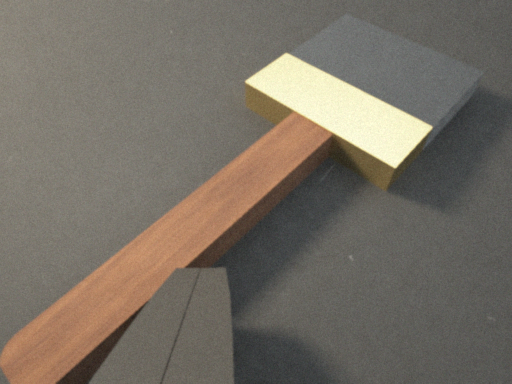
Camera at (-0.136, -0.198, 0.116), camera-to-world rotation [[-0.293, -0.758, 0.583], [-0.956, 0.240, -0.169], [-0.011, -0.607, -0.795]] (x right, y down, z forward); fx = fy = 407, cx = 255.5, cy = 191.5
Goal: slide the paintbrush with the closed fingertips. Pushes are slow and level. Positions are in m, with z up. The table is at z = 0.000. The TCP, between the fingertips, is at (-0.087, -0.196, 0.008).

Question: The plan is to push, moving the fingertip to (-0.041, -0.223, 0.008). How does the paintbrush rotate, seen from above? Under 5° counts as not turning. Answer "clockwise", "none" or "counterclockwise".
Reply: clockwise
